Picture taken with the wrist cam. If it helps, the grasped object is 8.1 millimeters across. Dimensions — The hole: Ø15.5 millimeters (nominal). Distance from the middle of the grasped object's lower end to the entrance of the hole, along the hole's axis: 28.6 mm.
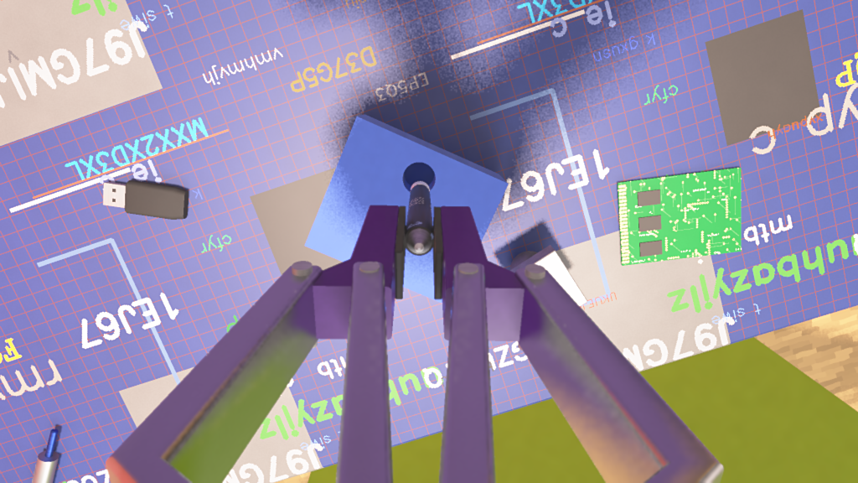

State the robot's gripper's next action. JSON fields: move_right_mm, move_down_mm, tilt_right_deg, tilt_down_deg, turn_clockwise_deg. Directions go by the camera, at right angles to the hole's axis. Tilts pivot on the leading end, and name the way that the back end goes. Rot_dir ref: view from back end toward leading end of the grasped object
{"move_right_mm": -0.5, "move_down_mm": -1.4, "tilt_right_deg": 0, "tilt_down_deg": 0, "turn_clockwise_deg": 0}
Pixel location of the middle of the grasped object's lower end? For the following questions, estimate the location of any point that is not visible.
(420, 190)
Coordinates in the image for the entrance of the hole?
(419, 178)
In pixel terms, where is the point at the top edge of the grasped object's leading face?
(420, 183)
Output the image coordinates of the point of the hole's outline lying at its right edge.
(435, 178)
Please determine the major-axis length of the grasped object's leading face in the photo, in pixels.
14
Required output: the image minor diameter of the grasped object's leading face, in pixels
14
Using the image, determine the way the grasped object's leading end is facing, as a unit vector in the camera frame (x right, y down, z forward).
[-0.01, -0.23, 0.97]
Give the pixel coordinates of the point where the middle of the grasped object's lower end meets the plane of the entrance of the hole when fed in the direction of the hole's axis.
(420, 181)
